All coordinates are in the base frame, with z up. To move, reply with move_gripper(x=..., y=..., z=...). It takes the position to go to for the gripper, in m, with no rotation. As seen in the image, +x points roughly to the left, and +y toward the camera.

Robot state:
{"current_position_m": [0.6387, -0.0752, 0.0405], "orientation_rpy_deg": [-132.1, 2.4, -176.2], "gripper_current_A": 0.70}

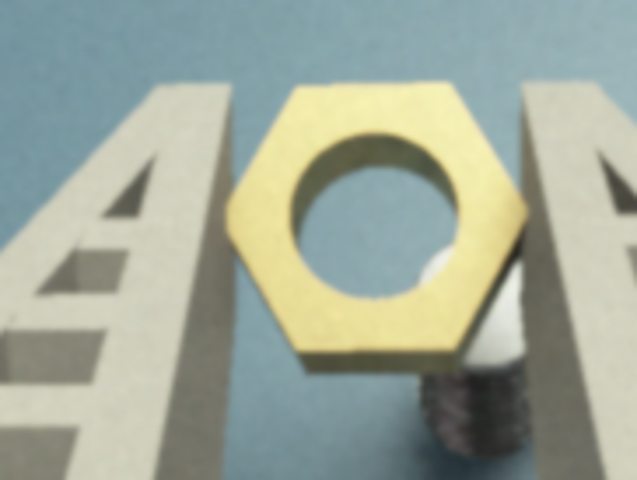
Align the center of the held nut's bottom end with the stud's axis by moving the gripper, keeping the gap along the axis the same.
move_gripper(x=0.6325, y=-0.0773, z=0.0405)
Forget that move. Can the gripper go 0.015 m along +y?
move_gripper(x=0.6387, y=-0.0602, z=0.0405)
